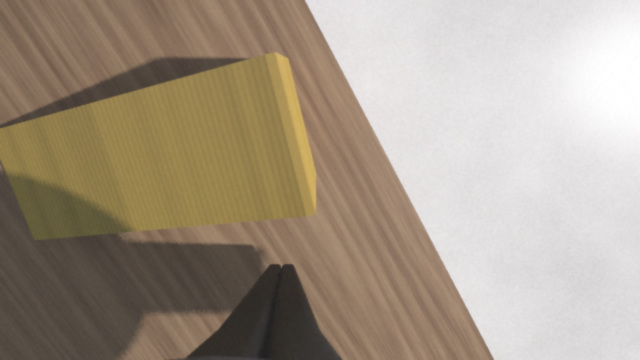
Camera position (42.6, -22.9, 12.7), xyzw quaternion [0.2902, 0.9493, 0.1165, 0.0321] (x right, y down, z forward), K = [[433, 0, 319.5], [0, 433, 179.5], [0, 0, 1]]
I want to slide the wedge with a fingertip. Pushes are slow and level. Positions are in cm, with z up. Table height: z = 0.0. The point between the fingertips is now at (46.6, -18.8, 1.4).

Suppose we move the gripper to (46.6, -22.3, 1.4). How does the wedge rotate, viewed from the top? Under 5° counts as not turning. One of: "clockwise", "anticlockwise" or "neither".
neither
